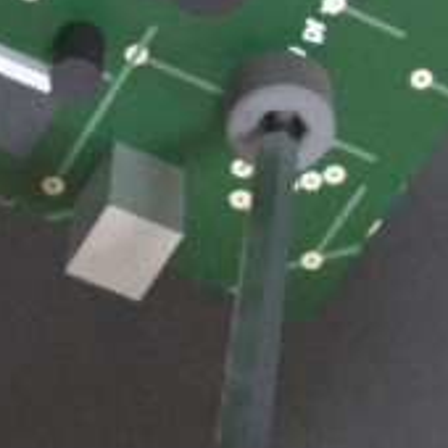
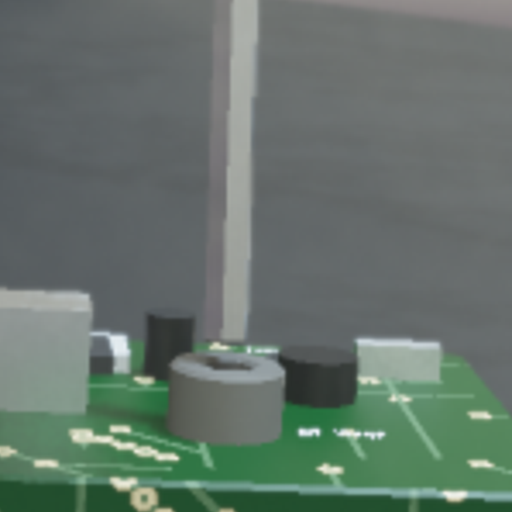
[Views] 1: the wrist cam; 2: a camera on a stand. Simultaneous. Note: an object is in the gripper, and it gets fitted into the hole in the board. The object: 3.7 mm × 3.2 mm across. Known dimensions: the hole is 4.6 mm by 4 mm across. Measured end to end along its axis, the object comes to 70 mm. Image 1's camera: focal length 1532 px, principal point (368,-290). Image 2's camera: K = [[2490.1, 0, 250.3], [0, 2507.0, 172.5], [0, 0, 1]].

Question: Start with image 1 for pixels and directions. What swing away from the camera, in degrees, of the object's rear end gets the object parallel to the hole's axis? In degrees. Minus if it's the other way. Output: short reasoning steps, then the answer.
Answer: If it were straight, the object would be seen about 38° from end-on
It's seen about 36° from end-on
Its rear end leans 38 - 36 = 2° towards the camera, so its tip points away from the camera
Answer: 2
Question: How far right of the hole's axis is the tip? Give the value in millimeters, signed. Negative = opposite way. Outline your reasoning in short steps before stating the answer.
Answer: Tip at (278,147), hole at (280,132)
Gap along the axis ≈ 1.7 mm
Pushed straight in, it lands at (277,134)
Its miss has a component of 3.8 px left
Scale that way ≈ 11.8 px/mm
Offset = 3.8 / 11.8 = 0.3 mm
Answer: -0.3
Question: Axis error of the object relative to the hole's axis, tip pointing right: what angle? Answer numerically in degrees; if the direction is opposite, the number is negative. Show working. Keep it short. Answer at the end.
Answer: Tip at (278,147)
20 mm back along its center line: (257,316)
If it were straight, that would be at (289,323)
The difference has a component of 31.0 px left
At about 13.98 px/mm, that's 31.0 / 13.98 = 2.2 mm
Its rear end leans asin(2.2 / 20) = 6° that way, so its tip points right
Answer: 6
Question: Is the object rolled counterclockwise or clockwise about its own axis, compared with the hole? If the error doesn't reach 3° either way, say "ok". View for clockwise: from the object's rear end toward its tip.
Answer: counterclockwise
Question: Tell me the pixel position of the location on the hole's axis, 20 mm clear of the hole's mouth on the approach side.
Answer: (292,304)
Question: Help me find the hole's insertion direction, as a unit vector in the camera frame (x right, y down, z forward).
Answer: [-0.09, -0.37, 0.92]
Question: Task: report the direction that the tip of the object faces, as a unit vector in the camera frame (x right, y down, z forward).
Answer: [0.02, -0.34, 0.94]
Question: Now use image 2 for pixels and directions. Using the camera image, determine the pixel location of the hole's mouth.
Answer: (228,363)
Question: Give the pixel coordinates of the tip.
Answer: (225,341)
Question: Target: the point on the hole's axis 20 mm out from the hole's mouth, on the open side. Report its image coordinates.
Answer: (245,115)
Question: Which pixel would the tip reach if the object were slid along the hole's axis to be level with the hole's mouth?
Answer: (224,362)
